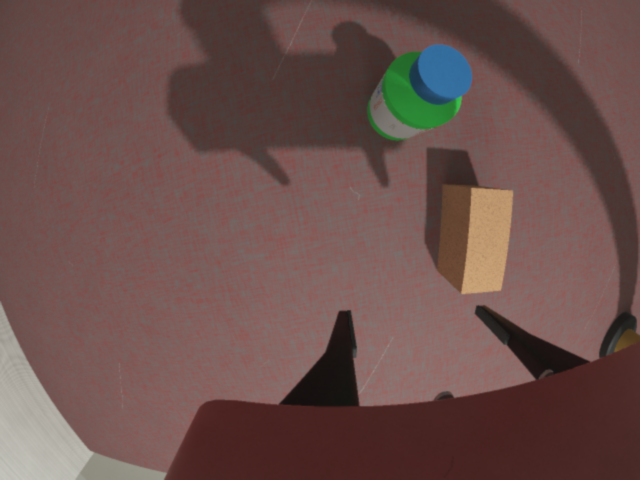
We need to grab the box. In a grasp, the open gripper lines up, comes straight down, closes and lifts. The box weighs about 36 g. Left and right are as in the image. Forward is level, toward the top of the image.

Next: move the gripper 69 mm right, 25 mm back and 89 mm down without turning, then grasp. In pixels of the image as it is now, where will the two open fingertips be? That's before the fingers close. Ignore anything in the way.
(422, 287) and (489, 284)

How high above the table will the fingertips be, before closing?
16 mm

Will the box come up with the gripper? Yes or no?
No

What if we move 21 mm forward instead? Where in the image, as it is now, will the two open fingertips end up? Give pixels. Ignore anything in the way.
(352, 273) and (482, 271)
